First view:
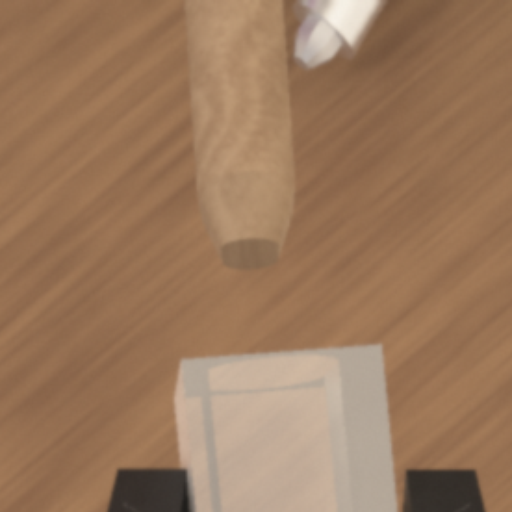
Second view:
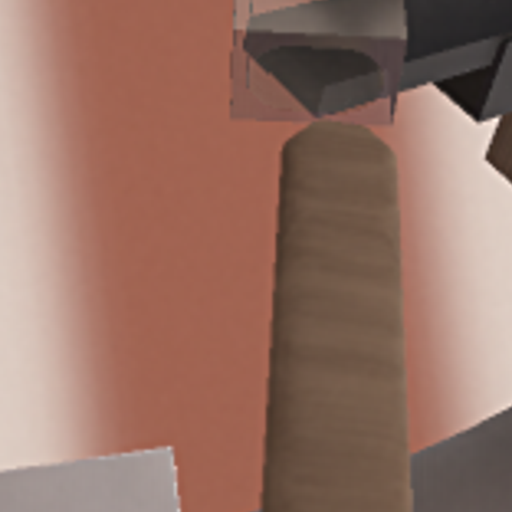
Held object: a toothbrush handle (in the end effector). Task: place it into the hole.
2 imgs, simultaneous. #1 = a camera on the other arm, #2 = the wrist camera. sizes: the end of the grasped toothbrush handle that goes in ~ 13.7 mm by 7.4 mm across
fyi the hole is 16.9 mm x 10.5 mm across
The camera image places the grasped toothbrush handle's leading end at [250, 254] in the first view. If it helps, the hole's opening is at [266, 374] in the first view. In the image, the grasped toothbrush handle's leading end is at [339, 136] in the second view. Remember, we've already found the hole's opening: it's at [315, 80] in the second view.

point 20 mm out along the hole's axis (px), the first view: [243, 125]
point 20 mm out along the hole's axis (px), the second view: [317, 198]
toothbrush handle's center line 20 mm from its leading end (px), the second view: [338, 260]
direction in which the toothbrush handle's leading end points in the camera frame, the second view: [0.03, -0.72, 0.69]
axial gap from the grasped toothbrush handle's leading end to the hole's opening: 0.0090 m
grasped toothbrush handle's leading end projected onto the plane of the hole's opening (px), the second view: [337, 86]
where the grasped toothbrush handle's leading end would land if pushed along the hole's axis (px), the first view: [261, 369]
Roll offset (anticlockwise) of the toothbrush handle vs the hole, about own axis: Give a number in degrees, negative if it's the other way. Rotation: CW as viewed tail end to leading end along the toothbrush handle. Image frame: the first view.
-6
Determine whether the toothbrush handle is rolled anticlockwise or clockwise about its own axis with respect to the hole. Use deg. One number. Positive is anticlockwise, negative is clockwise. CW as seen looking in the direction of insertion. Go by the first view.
-6
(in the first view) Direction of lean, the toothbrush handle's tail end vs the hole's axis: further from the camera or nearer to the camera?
further
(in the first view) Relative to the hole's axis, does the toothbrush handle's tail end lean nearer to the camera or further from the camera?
further
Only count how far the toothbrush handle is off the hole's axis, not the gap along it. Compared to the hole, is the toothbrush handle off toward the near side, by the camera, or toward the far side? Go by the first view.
Toward the near side, 2.9 mm.
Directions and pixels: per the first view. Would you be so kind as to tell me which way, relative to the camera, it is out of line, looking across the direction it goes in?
Toward the camera
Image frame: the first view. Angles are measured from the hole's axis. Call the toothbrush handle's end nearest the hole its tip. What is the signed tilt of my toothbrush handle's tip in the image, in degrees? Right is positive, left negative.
-2°
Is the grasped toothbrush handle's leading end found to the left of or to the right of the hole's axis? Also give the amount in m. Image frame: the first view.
left, 0.0004 m
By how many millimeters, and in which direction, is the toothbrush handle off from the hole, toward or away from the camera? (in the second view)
1.0 mm away from the camera
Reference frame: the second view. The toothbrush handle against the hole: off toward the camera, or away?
away
